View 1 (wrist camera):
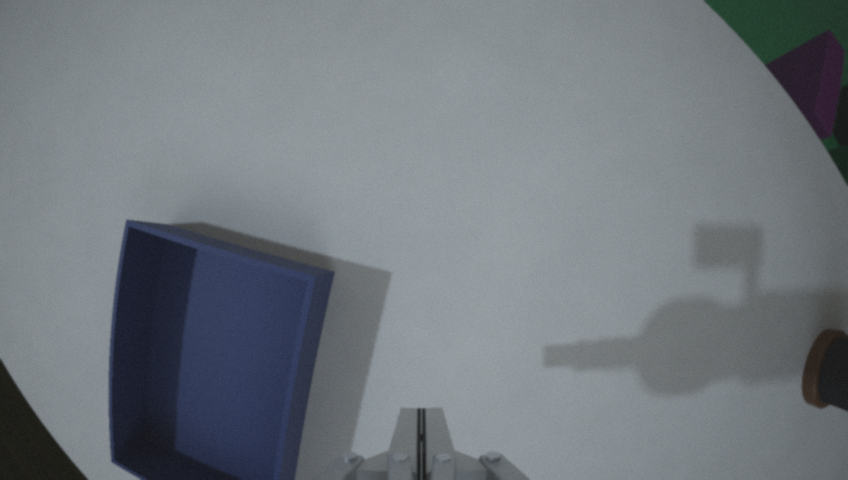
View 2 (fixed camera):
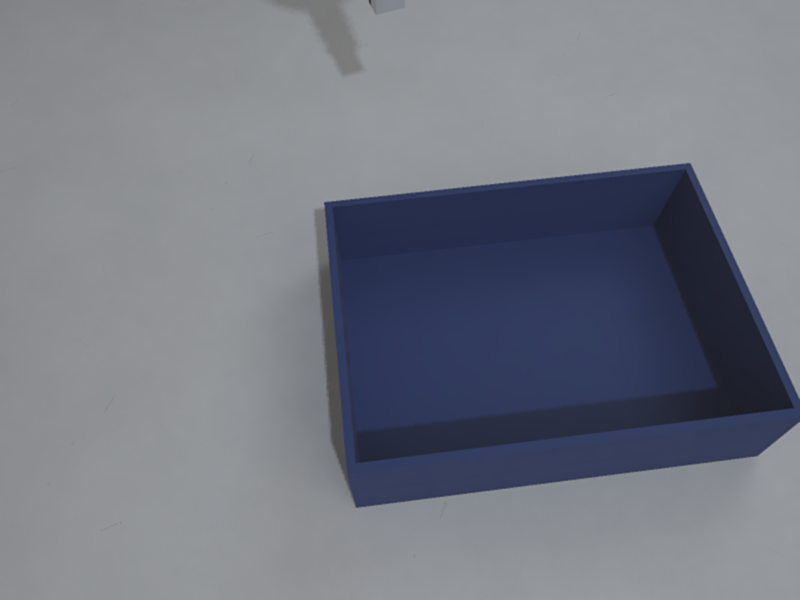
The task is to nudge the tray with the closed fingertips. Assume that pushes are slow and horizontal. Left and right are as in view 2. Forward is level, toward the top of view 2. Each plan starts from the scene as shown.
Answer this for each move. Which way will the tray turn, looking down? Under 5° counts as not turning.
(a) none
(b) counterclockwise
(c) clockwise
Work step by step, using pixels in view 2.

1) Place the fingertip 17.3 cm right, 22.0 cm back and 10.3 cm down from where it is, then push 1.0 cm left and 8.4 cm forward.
Center of mass: (530, 333)
Path: (764, 493) to (700, 334)
Looking along the push, its line passes 8.9 cm right of the center of mass.
Pushing on the right turns it counterclockwise.
Answer: b

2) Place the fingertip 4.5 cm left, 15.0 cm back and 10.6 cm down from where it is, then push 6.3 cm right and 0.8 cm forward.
Center of mass: (530, 333)
Path: (301, 363) to (422, 348)
Looking along the push, its line passes 0.2 cm left of the center of mass.
That leaves almost no lever to turn it.
Answer: a
